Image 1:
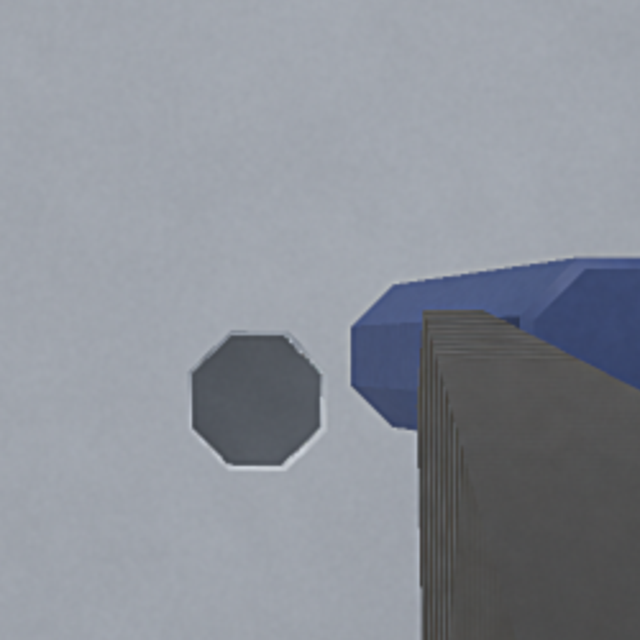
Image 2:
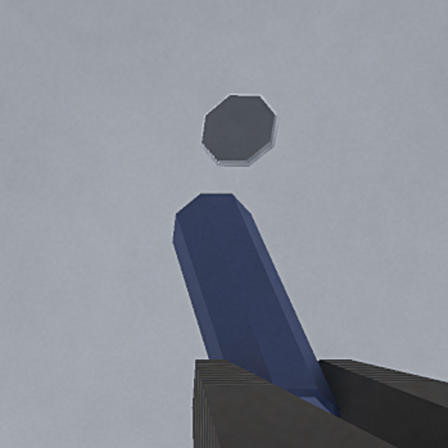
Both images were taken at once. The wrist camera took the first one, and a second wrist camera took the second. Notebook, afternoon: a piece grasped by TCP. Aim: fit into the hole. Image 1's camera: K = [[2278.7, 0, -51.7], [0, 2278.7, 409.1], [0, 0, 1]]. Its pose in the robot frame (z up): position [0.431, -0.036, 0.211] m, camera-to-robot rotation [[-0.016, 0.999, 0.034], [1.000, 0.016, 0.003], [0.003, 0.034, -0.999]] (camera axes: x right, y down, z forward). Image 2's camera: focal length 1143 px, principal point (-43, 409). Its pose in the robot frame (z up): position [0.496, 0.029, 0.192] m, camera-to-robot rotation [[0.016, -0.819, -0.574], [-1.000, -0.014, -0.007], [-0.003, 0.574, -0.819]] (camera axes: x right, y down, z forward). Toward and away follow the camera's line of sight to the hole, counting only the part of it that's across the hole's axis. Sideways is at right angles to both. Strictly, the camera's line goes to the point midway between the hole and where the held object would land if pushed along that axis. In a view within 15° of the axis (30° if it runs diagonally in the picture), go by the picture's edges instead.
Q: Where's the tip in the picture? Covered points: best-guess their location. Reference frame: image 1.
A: (420, 355)

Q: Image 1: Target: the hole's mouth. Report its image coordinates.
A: (258, 401)

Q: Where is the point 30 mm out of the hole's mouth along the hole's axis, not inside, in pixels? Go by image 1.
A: (322, 415)

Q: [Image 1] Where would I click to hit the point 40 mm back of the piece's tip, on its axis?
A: (593, 356)

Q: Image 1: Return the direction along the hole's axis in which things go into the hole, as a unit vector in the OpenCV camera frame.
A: [0.00, -0.03, 1.00]

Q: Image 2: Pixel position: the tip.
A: (210, 225)

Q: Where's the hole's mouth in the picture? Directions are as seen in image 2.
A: (239, 131)

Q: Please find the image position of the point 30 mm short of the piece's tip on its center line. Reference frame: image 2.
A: (258, 351)

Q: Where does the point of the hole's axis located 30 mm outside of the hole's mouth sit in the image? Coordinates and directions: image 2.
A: (288, 223)

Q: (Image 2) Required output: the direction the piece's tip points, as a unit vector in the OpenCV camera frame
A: [0.01, -0.58, 0.81]

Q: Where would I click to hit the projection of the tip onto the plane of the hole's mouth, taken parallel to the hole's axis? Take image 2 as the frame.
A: (182, 155)

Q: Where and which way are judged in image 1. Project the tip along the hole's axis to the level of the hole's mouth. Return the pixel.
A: (358, 352)

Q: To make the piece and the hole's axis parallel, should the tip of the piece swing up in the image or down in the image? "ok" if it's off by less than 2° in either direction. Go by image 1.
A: ok

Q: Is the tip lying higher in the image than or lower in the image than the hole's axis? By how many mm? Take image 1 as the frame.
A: higher, 3.8 mm

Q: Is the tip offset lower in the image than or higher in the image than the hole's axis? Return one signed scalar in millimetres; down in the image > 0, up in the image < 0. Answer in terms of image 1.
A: -3.8

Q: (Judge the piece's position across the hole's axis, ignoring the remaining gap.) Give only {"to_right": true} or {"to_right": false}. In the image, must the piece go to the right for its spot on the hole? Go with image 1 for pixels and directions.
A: {"to_right": false}

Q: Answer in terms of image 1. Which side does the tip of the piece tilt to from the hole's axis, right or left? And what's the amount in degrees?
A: 0°

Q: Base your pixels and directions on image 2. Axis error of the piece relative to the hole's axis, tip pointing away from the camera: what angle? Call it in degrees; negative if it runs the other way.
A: 0
